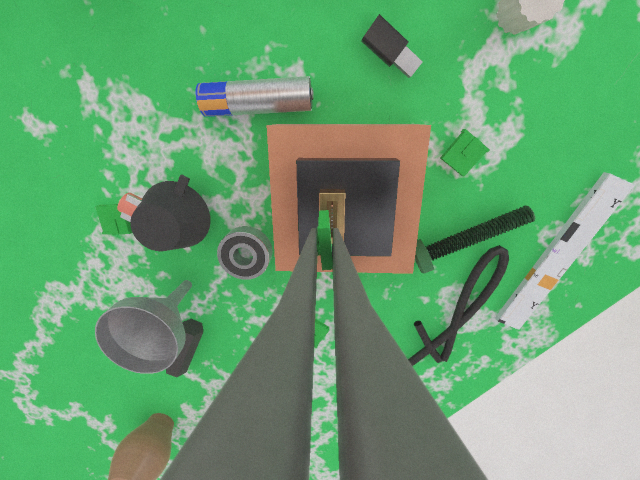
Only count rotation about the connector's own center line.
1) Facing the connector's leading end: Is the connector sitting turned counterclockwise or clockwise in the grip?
Clockwise
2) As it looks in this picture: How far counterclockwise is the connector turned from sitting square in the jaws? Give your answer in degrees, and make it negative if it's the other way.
+5
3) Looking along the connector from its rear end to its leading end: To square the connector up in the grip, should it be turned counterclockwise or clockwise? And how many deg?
Clockwise, 5 degrees
